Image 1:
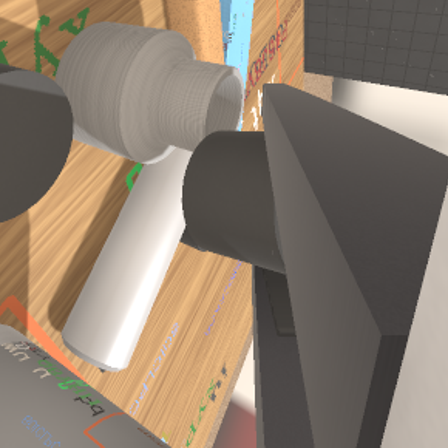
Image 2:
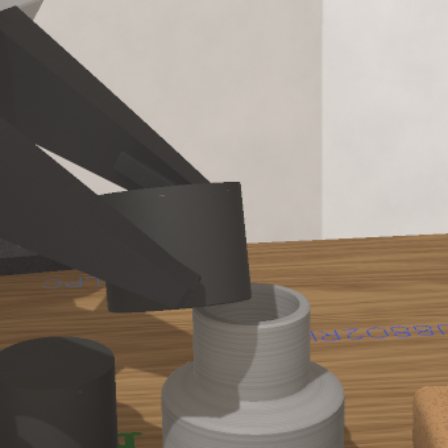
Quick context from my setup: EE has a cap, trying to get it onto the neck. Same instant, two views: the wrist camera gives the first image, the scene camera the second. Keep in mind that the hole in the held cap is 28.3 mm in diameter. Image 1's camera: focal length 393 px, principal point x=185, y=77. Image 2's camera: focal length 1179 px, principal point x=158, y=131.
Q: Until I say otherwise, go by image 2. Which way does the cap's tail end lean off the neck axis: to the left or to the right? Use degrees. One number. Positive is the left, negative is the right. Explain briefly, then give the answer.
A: Leading end at x=179, y=304
20 mm back along its center line: x=171, y=213
If it were straight, that would be at x=177, y=217
The difference has a component of 7.1 px to the left
At about 4.58 px/mm, that's 7.1 / 4.58 = 1.6 mm
Its tail end leans asin(1.6 / 20) = 5° that way, so its leading end points to the right
=> 5
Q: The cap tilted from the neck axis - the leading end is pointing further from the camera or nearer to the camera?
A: Nearer
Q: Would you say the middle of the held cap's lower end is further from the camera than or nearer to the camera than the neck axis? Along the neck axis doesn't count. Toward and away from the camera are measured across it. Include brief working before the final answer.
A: Image 2: leading end at x=179, y=304, neck at x=251, y=303
Image 1: leading end at x=221, y=189, neck at x=226, y=112
Let g be the gap along the axis, d the offset away from image 2's camera, and s the offset to the right in image 2
s ≈ -16.0 mm
In image 2 it looks -0.4 mm out along the axis: 0.93 g + 0.37 d + 0.01 s = -0.4
In image 1 it looks 20.6 mm across the axis (down is positive): -0.78 d - 0.63 s = 20.6
Solving: g = 5.1 mm, d = -13.5 mm
=> Nearer
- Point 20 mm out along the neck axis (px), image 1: x=294, y=128
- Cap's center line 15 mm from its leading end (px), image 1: x=269, y=196
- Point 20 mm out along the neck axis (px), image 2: x=250, y=220
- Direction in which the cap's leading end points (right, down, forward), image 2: [0.09, 0.99, -0.09]
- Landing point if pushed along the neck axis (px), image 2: x=180, y=327
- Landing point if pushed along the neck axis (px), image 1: x=204, y=183
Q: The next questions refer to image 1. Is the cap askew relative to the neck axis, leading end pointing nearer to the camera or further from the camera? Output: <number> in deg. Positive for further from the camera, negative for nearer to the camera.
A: 16
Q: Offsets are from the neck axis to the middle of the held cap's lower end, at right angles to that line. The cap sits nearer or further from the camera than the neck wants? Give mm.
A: Nearer, 2.0 mm.
